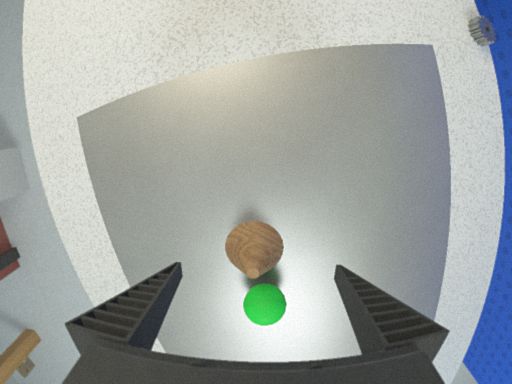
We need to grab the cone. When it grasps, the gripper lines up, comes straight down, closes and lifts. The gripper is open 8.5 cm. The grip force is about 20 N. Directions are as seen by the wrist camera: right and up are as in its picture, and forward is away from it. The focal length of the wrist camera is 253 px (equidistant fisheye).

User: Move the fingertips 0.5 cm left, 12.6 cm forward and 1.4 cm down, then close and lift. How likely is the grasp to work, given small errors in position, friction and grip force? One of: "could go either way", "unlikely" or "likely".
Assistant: could go either way

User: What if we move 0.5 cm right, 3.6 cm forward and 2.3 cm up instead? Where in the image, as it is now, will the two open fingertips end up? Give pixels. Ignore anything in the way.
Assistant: (203, 221) and (328, 223)

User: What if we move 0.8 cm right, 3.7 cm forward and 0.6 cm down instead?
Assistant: (207, 261) and (329, 263)
